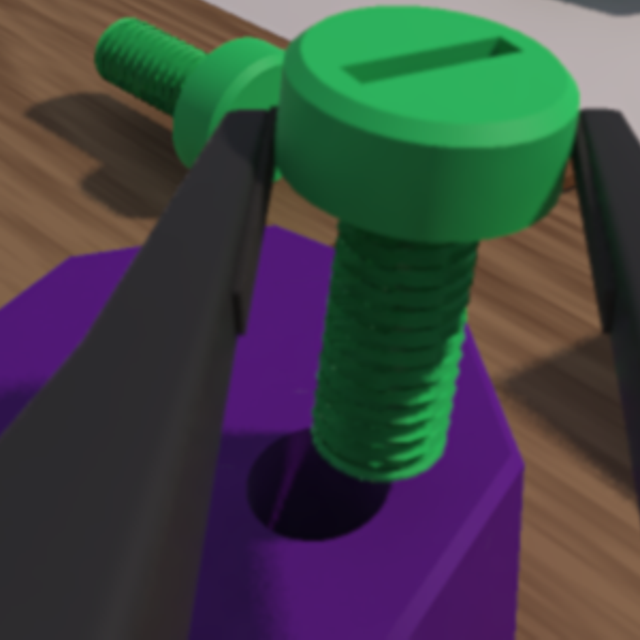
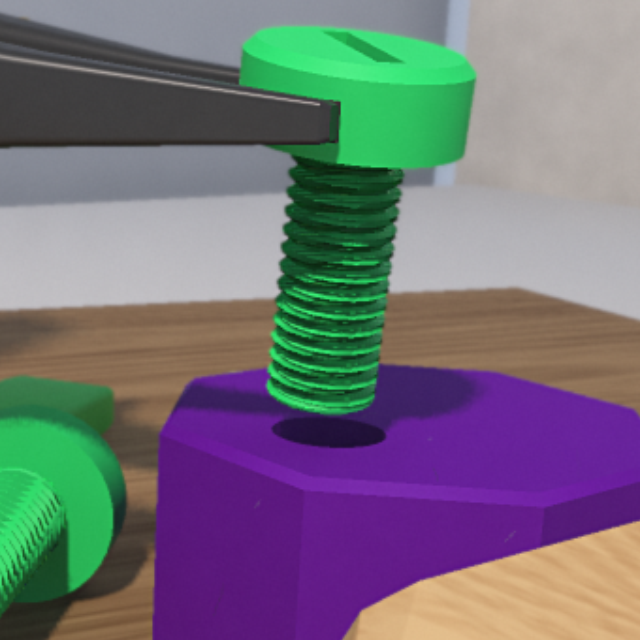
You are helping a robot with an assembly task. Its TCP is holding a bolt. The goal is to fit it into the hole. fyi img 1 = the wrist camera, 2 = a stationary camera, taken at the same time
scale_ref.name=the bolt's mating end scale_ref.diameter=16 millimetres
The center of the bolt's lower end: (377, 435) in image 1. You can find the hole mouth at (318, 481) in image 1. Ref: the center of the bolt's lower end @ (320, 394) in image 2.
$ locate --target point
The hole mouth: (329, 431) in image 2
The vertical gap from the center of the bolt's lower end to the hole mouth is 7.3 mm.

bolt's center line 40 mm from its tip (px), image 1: (423, 133)
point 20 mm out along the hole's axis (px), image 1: (311, 353)
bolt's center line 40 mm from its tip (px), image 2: (353, 113)
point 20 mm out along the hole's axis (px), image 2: (338, 298)
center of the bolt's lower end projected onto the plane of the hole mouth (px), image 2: (316, 443)
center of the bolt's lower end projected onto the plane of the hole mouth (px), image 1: (378, 479)

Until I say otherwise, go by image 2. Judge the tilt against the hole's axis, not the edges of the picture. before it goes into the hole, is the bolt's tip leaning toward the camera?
no

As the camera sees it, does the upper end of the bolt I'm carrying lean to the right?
Yes

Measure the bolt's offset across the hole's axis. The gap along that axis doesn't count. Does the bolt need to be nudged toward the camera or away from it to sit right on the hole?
Away from it

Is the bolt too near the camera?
Yes
